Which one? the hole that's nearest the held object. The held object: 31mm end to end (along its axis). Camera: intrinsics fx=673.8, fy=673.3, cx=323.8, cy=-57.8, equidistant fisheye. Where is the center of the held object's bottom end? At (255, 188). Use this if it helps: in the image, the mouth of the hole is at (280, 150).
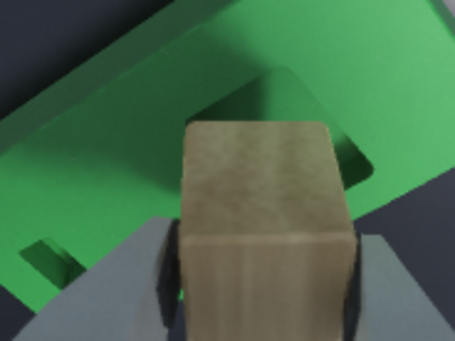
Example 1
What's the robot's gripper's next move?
Tilt the held object's tail end 7° left, pivoting on its leading end. Twist it 39° counterclockwise, as seen from its tail end. Move the held object 4.4 mm right and 1.6 mm towards the camera. Then push it straight in.
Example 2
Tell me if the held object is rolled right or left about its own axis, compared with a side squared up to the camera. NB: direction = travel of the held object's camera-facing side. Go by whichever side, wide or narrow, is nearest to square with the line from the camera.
Right
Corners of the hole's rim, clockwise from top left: (178, 124), (284, 60), (379, 172), (277, 225)
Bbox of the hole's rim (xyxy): [178, 60, 379, 225]
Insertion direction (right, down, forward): [-0.02, -0.33, 0.94]
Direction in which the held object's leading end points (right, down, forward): [-0.14, -0.33, 0.93]
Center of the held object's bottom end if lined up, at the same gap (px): (278, 183)
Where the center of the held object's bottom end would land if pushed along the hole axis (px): (258, 154)
